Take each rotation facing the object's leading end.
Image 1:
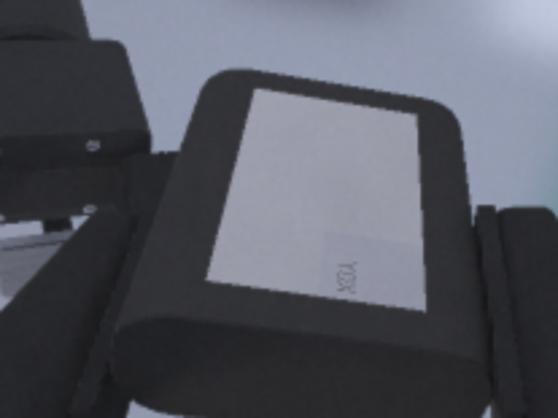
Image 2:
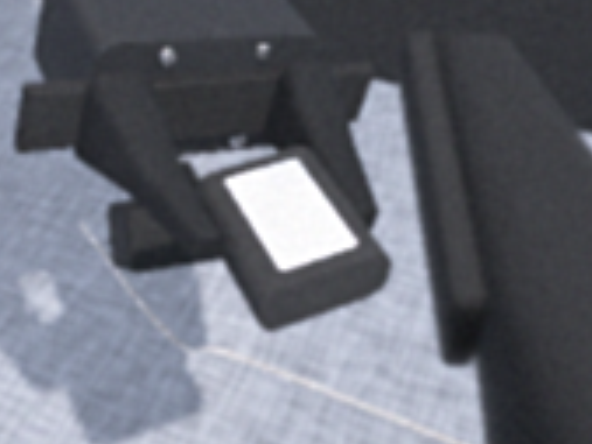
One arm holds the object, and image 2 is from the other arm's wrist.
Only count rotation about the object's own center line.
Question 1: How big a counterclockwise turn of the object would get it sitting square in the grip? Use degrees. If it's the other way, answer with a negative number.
-13

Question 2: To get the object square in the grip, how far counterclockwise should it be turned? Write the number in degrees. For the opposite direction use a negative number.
-13

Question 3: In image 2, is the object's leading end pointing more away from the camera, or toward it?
toward
